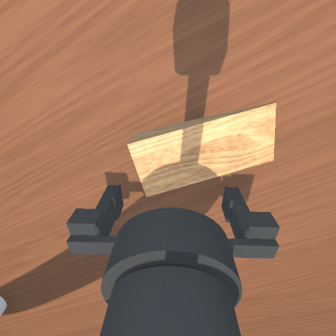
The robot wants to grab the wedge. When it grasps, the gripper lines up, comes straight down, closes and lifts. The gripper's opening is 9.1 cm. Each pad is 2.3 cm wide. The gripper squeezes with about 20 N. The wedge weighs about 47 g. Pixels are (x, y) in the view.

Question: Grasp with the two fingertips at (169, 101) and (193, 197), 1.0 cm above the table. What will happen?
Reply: It's held firmly, and lifts cleanly.
